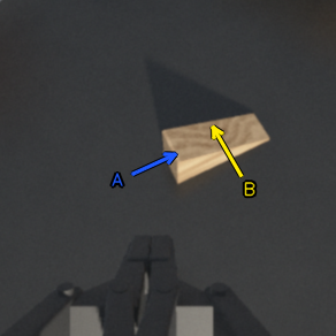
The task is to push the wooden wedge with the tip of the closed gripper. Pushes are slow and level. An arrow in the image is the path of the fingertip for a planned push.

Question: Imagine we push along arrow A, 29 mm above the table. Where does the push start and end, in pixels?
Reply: From [133, 173] to [175, 154]

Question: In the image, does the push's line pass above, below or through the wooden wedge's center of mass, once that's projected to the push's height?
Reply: Through it

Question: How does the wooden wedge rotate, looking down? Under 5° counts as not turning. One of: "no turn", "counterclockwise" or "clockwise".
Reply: no turn
